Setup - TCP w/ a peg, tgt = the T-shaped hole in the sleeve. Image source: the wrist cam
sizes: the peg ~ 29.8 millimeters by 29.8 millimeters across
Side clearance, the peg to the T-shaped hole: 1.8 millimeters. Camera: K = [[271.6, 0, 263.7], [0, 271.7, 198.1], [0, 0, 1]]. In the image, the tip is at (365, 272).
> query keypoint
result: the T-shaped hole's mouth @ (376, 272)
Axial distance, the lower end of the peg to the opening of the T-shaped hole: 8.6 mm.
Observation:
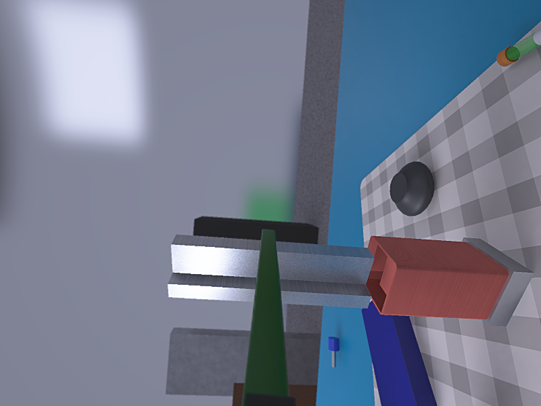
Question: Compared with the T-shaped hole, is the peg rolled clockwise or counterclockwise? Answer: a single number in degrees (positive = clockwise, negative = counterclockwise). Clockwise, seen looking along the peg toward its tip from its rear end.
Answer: +5
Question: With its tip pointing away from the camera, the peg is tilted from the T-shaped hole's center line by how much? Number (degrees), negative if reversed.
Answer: 0
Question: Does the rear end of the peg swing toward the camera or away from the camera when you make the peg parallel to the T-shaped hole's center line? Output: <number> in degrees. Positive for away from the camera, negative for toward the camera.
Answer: 0
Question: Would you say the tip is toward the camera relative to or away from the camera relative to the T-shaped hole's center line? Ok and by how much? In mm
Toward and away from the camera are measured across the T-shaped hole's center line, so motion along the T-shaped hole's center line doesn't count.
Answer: Toward, 3 mm
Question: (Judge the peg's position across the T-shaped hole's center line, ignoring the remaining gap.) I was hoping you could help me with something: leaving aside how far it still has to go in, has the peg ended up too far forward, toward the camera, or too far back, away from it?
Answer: forward
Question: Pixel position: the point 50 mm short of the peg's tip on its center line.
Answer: (286, 267)
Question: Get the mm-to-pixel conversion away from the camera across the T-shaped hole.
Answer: 0.8
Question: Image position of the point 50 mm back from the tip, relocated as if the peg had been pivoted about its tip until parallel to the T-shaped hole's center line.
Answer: (286, 267)
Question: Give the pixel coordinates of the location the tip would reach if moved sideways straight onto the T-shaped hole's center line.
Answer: (362, 272)
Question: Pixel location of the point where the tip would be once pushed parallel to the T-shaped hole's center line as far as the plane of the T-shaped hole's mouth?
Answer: (378, 273)
